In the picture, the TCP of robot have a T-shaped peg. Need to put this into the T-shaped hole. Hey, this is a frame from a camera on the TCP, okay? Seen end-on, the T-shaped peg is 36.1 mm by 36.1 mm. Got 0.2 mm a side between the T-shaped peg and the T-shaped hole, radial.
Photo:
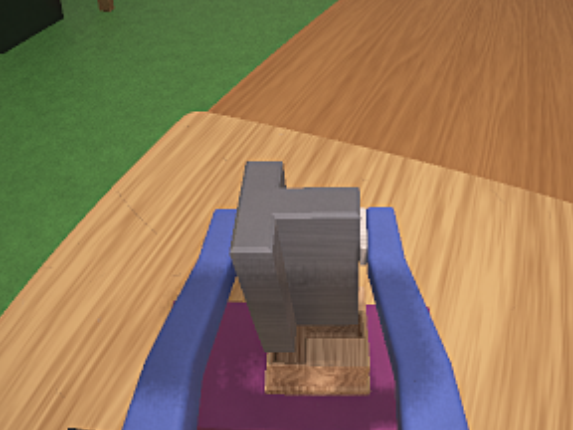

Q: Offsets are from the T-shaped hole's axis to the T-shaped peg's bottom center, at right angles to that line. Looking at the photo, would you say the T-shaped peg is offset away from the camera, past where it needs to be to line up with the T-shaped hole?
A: No
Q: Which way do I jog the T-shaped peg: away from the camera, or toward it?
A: away
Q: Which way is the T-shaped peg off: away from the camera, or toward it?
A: toward
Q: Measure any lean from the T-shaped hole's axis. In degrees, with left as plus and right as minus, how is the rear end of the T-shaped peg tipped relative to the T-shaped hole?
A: +4°
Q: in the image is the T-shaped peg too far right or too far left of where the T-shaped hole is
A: too far left
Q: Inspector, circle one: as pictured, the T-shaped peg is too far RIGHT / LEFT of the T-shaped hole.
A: Left
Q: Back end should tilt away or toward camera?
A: away
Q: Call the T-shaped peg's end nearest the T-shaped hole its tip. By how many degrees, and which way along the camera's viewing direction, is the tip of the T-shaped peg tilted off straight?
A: 6° away from the camera
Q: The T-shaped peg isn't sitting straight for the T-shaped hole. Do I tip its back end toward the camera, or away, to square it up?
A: Away
